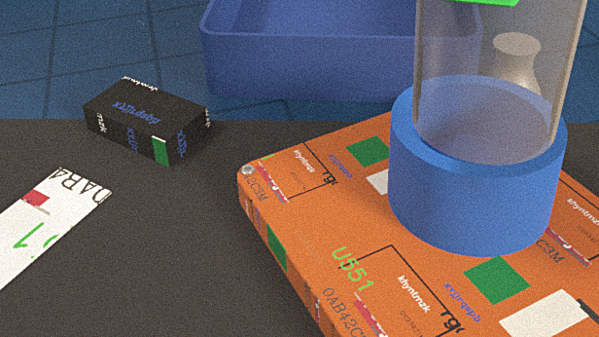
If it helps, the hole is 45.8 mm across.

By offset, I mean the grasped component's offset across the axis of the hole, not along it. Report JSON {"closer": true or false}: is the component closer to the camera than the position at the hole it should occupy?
{"closer": true}

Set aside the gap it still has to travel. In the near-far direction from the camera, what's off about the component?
It's too near the camera.

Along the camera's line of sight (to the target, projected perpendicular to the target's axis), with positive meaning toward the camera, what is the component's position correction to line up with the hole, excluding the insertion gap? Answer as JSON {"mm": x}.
{"mm": -31.5}
